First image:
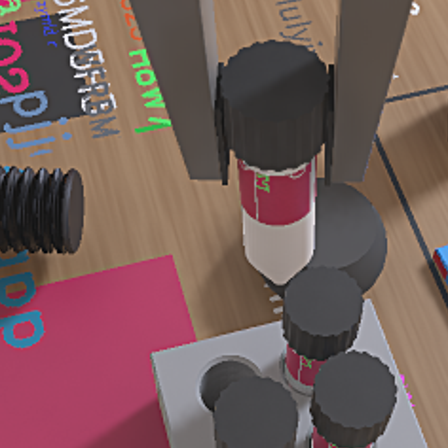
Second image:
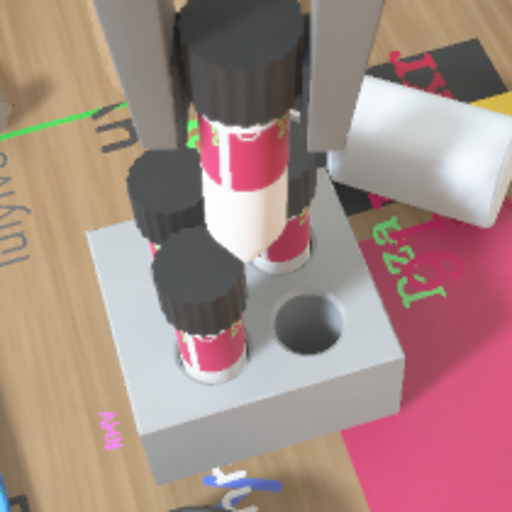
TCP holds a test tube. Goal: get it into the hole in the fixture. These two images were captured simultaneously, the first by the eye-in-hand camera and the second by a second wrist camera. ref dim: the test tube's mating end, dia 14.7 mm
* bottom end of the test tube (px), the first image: (280, 277)
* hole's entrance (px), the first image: (230, 386)
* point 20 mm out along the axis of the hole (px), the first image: (229, 354)
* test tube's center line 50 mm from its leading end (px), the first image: (276, 136)
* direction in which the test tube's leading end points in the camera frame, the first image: [0.01, 0.53, 0.85]
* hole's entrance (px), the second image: (308, 321)
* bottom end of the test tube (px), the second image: (247, 253)
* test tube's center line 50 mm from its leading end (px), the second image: (242, 88)
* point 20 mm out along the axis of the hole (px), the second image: (306, 275)
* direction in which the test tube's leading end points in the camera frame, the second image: [0.01, 0.53, 0.85]
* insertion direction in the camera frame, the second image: [0.06, 0.56, 0.83]
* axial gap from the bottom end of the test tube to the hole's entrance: 42.9 mm
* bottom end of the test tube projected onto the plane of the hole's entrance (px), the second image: (259, 356)
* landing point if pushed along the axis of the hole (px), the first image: (274, 356)
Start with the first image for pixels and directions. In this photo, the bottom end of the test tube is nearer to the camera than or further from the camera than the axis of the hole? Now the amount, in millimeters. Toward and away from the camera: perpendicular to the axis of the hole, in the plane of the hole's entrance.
further, 8.6 mm
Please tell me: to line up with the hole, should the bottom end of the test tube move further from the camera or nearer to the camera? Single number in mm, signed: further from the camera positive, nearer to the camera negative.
-8.6
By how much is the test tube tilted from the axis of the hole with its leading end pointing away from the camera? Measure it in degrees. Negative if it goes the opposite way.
-2
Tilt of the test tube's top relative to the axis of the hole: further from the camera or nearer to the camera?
further
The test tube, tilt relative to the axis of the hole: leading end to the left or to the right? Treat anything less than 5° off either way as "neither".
neither
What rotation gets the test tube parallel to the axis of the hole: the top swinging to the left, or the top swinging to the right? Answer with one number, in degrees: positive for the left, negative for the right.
-3
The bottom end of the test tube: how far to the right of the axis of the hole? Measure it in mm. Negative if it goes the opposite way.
11.2
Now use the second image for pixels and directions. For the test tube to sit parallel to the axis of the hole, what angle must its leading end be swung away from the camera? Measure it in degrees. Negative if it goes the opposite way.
-2
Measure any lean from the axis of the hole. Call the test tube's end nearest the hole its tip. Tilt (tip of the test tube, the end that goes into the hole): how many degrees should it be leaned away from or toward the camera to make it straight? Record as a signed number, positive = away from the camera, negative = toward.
-2°
